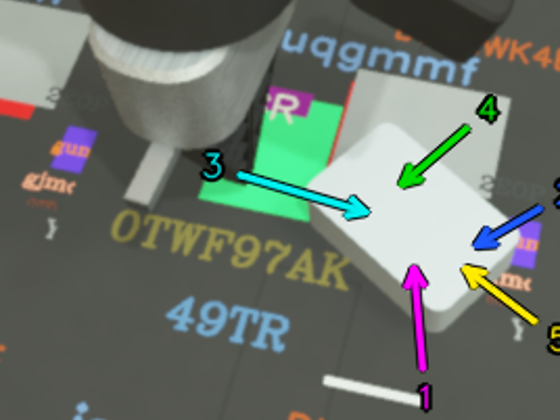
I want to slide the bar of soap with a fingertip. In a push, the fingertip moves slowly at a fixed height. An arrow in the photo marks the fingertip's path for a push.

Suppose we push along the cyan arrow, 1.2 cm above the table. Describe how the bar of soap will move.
It slides along with almost no turn.
